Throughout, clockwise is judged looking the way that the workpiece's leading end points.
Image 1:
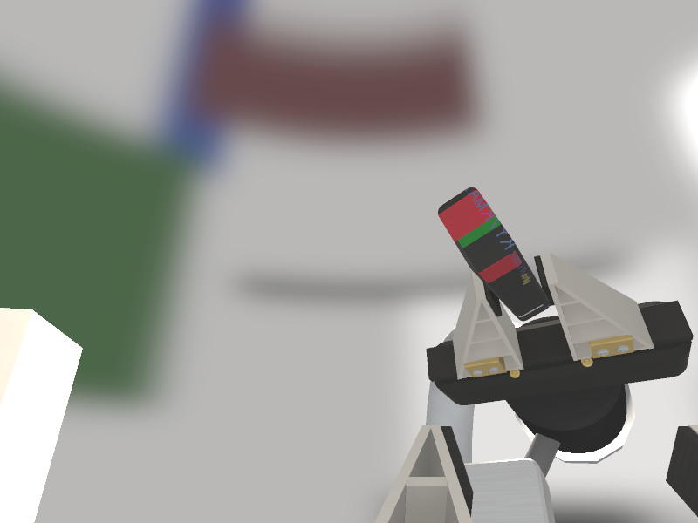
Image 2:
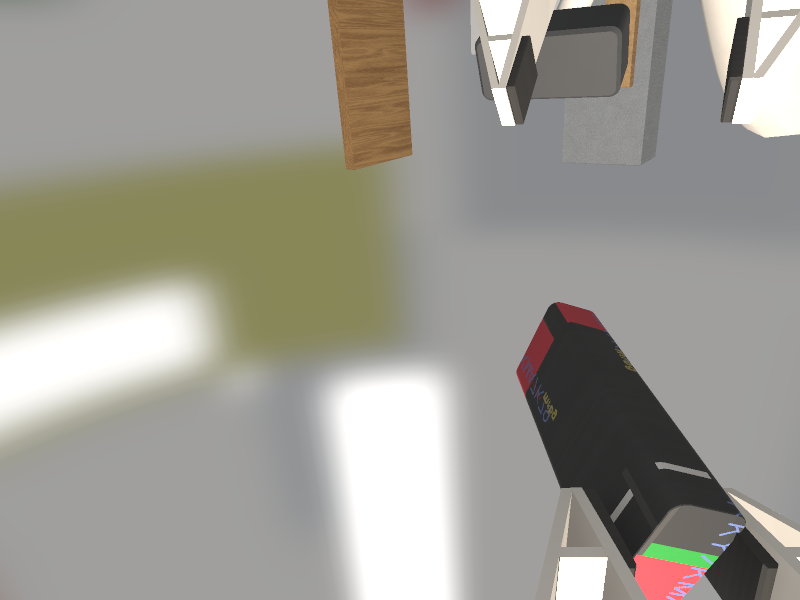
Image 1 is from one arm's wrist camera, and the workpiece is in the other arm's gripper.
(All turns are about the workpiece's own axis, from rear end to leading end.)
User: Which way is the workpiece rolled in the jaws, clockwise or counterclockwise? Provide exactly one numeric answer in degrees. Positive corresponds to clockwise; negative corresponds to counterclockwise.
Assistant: 18
